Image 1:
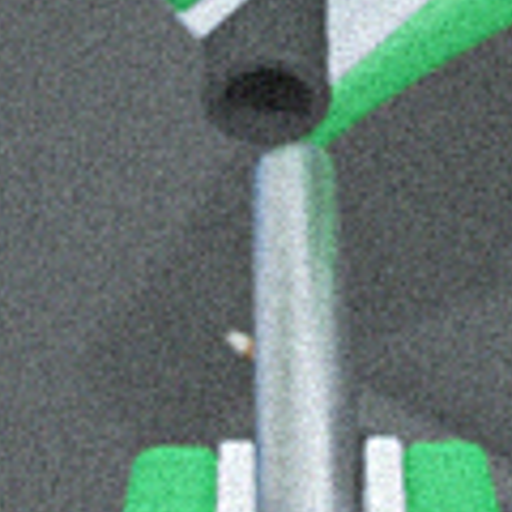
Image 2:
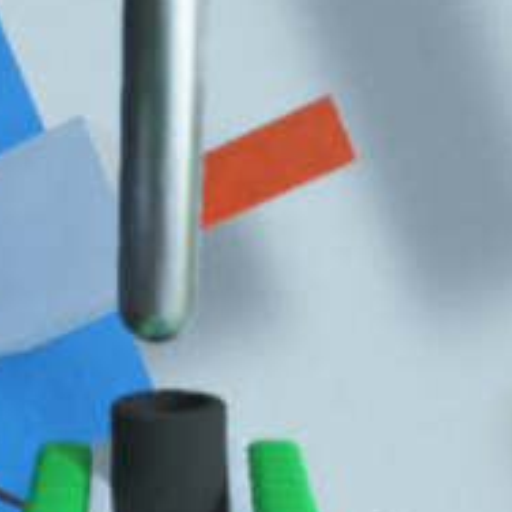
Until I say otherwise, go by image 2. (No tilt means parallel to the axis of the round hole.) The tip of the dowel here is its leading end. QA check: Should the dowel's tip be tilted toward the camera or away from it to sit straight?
The tip should be tilted 2.0° toward the camera.
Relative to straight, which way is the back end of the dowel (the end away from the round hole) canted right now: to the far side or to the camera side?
Camera side
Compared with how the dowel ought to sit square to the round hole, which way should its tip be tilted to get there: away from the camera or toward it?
Toward it
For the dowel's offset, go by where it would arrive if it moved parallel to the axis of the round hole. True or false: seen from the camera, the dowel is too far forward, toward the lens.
True
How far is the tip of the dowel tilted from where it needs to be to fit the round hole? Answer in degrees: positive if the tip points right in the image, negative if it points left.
-2.2°
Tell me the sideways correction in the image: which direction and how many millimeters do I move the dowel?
Right, 1.2 mm
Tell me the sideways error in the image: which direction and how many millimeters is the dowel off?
Left, 1.2 mm
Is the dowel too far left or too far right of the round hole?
left
